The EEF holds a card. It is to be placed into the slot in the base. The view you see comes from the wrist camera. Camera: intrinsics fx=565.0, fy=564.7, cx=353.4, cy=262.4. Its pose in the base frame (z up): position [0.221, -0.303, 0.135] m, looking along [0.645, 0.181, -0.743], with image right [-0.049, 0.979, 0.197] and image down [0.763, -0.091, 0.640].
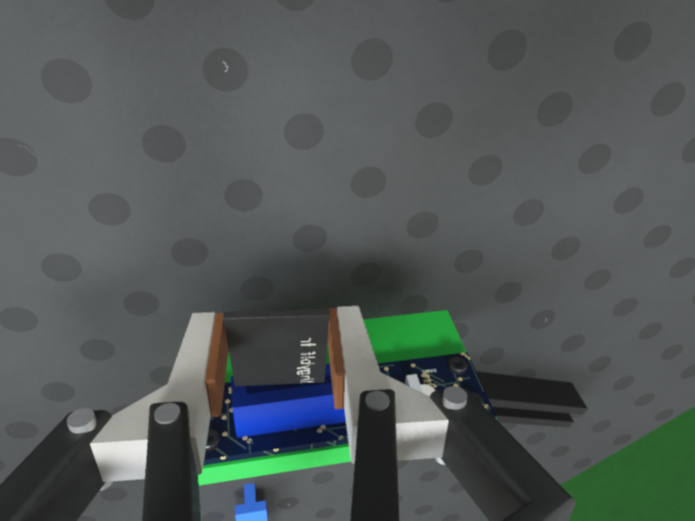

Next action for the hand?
Tilt the card's rear end 9.8° away from the camera, pivoting on its leading end. Twist it 5.6° counterclockwise, as seen from its rear end. Move the card 3 mm right and 1 mm away from the camera. Then guide it straight in.

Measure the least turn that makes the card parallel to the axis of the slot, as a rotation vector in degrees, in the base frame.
[0, -10, 0]

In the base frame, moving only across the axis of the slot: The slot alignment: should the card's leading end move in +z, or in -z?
-z

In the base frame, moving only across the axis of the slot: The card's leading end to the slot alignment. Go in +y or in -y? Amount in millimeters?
+y, 3 mm

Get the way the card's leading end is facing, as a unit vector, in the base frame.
[0.99, 0.00, -0.17]

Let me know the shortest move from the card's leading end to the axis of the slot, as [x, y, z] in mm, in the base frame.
[0.0, 3.3, -0.6]

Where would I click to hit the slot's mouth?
(291, 383)

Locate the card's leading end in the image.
(280, 381)

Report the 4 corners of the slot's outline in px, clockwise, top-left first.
(245, 385), (335, 373), (337, 382), (246, 394)

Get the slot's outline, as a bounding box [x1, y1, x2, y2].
[245, 373, 337, 394]

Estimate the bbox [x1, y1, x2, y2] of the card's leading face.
[234, 375, 324, 386]

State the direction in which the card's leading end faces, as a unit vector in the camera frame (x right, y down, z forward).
[-0.08, 0.64, 0.76]

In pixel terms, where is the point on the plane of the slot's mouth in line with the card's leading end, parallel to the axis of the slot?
(280, 386)
